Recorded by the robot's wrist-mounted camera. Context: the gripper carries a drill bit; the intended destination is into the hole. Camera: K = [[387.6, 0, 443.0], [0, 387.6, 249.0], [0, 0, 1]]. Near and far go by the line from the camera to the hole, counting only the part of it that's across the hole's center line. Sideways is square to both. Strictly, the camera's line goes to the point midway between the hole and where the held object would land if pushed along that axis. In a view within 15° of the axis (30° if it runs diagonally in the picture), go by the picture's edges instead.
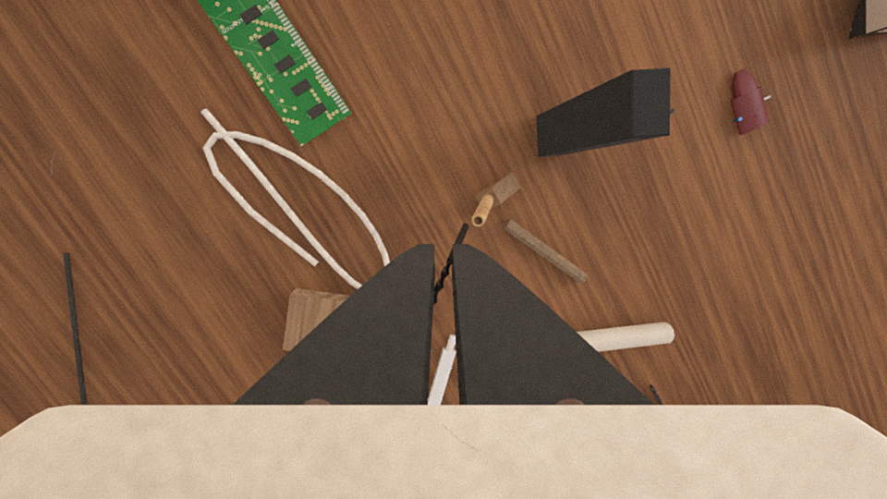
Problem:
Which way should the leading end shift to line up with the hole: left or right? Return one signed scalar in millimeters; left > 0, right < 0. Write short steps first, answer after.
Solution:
Leading end at (466, 225), hole at (478, 220)
Gap along the axis ≈ 9.6 mm
Pushed straight in, it lands at (469, 219)
Its miss has a component of 8.2 px left
Scale that way ≈ 2.03 px/mm
Offset = 8.2 / 2.03 = 4.0 mm
Final answer: -4.0
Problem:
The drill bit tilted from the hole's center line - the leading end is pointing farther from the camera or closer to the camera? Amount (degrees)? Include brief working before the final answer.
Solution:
If it were straight, the drill bit would be seen about 21° from end-on
It's seen about 36° from end-on
Its back end leans 36 - 21 = 15° farther from the camera, so its leading end points closer to the camera
Final answer: Closer, 15°
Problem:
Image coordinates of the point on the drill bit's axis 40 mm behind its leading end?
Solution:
(441, 280)
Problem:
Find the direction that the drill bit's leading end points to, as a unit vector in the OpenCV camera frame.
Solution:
[0.28, -0.59, 0.76]
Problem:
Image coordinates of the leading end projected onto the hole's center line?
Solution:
(475, 226)
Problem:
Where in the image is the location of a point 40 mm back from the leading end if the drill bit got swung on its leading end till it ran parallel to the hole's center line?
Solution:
(448, 258)
